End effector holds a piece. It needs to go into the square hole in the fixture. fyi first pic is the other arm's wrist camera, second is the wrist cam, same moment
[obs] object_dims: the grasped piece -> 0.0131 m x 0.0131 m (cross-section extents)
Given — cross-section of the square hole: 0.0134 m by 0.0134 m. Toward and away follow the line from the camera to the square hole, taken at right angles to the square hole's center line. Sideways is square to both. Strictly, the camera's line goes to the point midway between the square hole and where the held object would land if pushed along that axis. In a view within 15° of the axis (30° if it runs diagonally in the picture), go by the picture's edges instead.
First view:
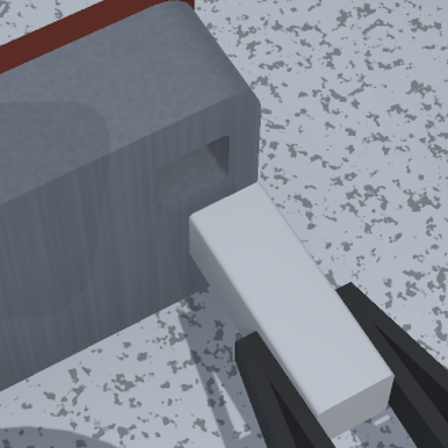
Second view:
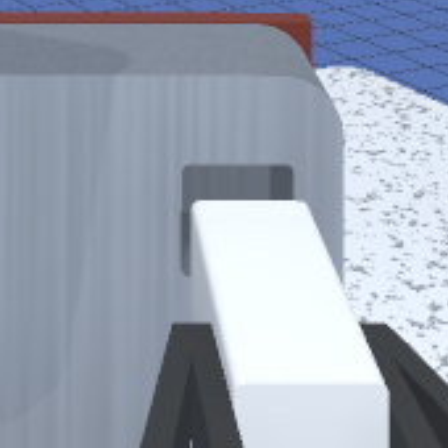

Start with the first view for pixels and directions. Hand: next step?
It's lined up and straight, so slide it straight in.

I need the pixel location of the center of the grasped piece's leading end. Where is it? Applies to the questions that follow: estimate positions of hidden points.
x=224, y=218

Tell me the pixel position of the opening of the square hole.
x=193, y=172

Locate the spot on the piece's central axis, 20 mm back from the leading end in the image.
x=290, y=317

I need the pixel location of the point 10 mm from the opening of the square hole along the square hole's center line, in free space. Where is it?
x=224, y=218

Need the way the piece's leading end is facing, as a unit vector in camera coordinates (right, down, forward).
[-0.46, -0.69, 0.56]

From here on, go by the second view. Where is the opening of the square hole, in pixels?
x=237, y=220

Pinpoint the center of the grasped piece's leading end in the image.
x=249, y=259

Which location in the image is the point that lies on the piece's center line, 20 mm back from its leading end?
x=278, y=353

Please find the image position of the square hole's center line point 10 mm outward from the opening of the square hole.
x=249, y=258

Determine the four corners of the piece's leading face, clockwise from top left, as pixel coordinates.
x=191, y=200, x=308, y=200, x=307, y=318, x=190, y=318

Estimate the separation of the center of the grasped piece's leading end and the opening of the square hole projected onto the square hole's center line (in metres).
0.0100

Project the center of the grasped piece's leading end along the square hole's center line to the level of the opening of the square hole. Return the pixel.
x=237, y=221

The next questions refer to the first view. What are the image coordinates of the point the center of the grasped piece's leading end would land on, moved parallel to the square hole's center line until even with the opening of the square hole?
x=194, y=172
